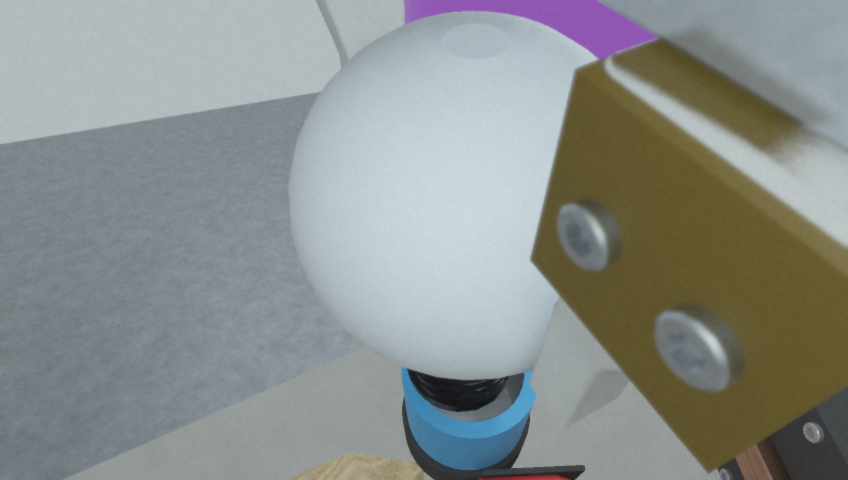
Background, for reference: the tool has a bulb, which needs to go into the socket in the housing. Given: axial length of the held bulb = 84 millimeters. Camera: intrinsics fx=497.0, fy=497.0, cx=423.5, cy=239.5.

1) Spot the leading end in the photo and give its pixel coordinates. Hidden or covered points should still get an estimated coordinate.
[457, 362]
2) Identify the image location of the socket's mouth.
[469, 367]
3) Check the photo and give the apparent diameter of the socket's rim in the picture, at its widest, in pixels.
109 px
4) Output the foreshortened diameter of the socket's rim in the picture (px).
100 px
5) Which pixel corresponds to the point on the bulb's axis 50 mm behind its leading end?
[465, 233]
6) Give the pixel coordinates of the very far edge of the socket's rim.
[473, 320]
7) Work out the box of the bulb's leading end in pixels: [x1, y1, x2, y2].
[410, 320, 505, 409]
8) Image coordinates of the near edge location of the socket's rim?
[465, 421]
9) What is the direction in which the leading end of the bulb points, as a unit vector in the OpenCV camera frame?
[0.03, 0.62, 0.78]
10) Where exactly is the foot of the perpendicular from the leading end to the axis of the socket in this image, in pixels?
[470, 363]
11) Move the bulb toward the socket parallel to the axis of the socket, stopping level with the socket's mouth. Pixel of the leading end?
[457, 366]
